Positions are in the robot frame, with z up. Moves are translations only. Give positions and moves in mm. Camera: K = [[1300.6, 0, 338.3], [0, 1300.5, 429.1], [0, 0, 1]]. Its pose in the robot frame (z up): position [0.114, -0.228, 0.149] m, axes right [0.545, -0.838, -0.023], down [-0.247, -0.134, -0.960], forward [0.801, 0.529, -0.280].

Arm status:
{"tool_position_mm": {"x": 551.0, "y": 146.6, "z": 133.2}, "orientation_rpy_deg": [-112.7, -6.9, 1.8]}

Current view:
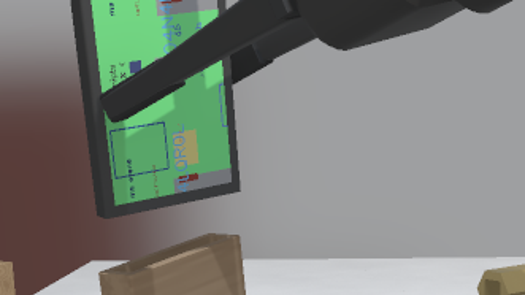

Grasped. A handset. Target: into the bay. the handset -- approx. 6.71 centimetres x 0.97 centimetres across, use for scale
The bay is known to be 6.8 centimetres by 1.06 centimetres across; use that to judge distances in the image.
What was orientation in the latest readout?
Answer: [-112.7, -6.9, 1.8]
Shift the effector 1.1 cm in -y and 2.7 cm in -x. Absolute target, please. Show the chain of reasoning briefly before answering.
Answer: Now at {"x": 551.0, "y": 146.6, "z": 133.2}
Move by {"x": -27.0, "y": -11.0, "z": 0.0}
x: 551.0 - 27.0 = 524.0
y: 146.6 - 11.0 = 135.6
z: 133.2 + 0.0 = 133.2
=> {"x": 524.0, "y": 135.6, "z": 133.2}
